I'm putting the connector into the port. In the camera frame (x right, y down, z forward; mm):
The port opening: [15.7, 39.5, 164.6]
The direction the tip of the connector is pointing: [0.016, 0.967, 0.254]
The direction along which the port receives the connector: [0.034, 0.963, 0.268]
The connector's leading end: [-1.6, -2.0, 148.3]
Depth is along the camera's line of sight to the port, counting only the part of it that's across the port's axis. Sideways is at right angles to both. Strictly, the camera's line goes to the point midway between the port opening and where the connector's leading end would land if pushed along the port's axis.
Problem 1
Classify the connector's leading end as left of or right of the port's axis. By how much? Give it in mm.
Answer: left, 15.6 mm
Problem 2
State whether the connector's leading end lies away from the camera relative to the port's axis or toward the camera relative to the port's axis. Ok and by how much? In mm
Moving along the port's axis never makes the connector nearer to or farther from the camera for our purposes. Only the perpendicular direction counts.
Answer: toward, 5.0 mm
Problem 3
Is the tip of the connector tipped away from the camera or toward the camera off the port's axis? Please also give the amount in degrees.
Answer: toward, 1°
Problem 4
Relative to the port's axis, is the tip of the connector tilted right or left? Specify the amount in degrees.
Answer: left, 1°
